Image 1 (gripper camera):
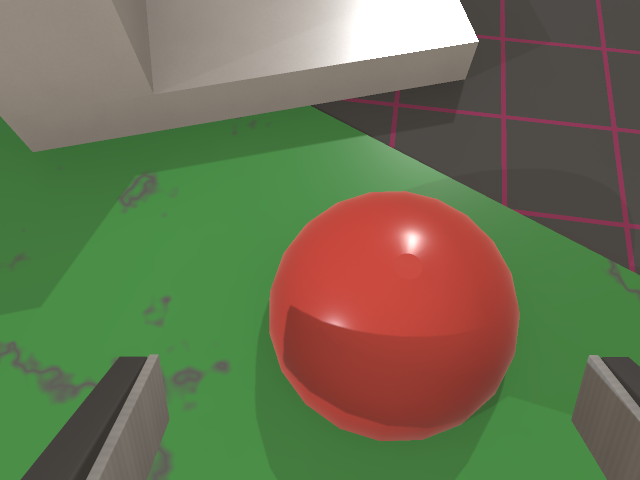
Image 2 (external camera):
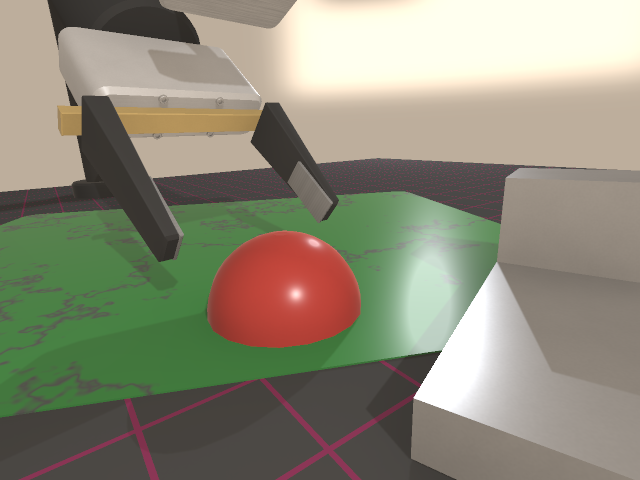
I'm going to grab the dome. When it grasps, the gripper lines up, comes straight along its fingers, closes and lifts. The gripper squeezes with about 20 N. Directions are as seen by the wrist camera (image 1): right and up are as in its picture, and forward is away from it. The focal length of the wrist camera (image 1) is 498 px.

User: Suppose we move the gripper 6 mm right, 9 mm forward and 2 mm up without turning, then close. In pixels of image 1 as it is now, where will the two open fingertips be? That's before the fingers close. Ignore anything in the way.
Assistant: (204, 367) and (583, 368)

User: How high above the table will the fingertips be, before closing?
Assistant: 24 mm

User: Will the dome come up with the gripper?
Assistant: No
